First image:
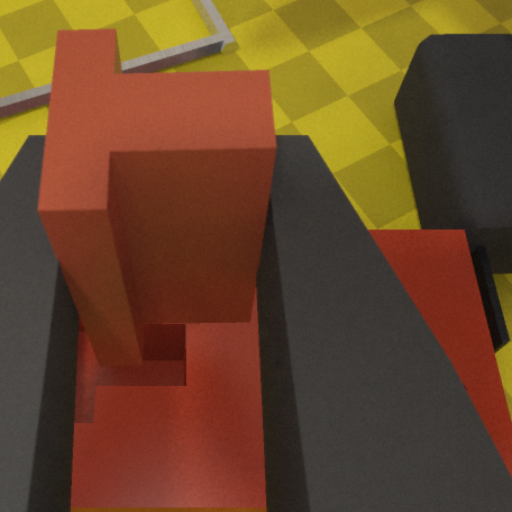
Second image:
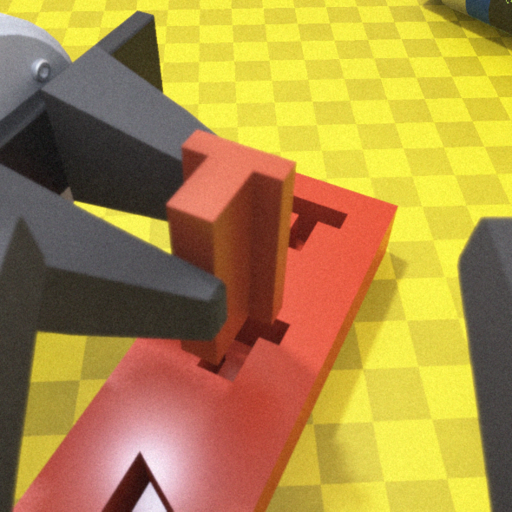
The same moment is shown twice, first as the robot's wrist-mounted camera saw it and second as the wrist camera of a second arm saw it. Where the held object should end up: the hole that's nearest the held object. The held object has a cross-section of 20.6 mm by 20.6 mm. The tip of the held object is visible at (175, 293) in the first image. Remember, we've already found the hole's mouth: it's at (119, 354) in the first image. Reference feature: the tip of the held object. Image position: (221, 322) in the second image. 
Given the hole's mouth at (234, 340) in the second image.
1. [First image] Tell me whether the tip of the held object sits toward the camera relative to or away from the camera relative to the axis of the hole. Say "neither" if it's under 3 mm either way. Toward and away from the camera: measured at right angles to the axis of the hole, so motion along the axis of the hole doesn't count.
neither
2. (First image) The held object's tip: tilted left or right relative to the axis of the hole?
Right
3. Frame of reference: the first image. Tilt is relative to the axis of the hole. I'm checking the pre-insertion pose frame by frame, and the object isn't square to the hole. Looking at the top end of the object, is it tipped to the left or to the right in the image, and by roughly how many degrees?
To the left, about 2°
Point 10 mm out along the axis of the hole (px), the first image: (115, 333)
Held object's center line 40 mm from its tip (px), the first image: (161, 127)
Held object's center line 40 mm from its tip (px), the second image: (219, 188)
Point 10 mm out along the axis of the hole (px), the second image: (234, 318)
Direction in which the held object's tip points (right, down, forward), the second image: [-0.02, 0.68, 0.73]
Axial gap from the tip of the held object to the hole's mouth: 21 mm
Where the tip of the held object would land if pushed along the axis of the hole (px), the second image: (224, 370)
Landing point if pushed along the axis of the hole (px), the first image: (174, 343)
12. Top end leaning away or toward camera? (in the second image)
away
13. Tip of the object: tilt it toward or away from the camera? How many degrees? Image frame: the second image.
Away, 2°
